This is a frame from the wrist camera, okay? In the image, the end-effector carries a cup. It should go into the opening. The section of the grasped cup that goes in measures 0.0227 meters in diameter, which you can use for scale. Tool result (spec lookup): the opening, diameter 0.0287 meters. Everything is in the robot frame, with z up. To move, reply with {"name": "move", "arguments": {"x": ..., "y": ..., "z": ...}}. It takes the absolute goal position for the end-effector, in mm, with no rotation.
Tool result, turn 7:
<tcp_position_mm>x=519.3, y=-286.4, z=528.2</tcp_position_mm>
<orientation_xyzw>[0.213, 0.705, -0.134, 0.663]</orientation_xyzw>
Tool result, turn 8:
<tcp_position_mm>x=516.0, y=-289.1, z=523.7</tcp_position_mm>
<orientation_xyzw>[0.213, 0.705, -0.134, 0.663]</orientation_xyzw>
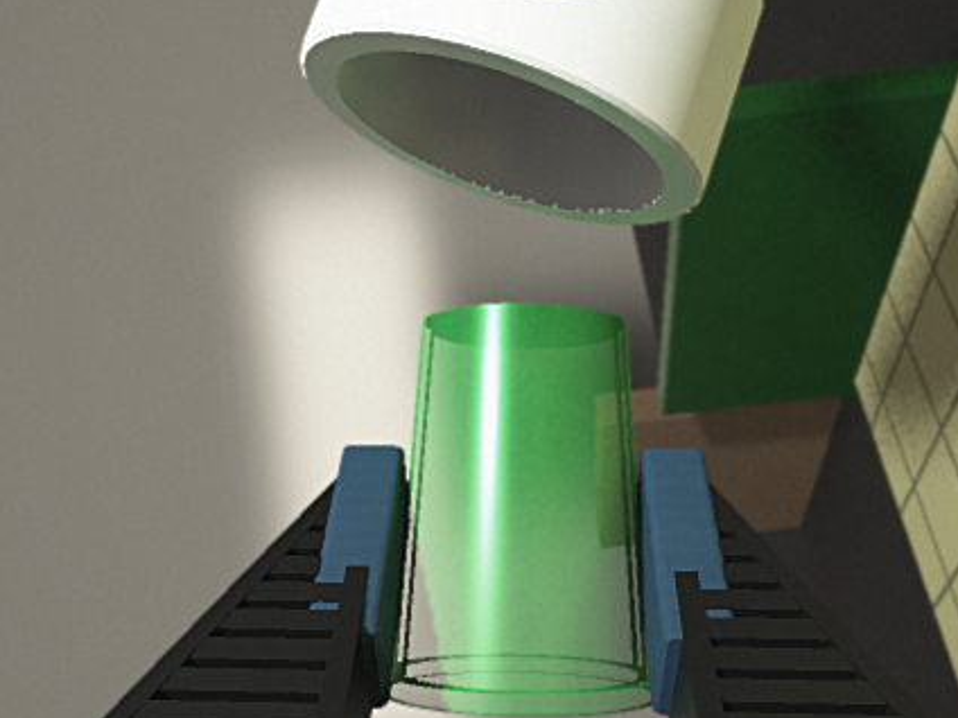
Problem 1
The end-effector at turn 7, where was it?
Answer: x=519.3, y=-286.4, z=528.2

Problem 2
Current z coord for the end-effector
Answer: 523.7 mm
